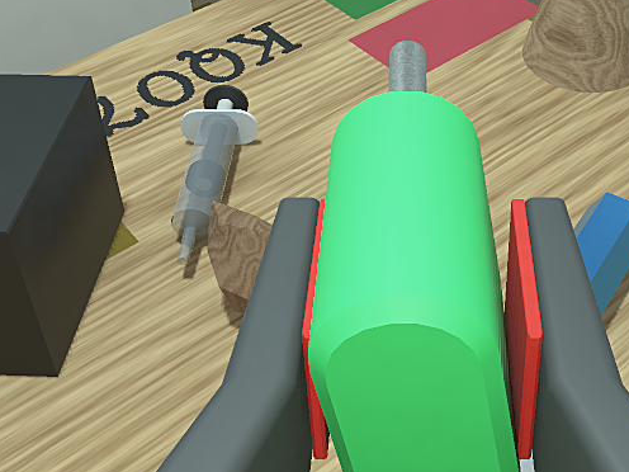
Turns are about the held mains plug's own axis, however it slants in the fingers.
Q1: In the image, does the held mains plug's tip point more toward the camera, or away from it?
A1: away
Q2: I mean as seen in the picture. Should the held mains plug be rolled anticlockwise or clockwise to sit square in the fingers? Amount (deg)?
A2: clockwise, 8.8°
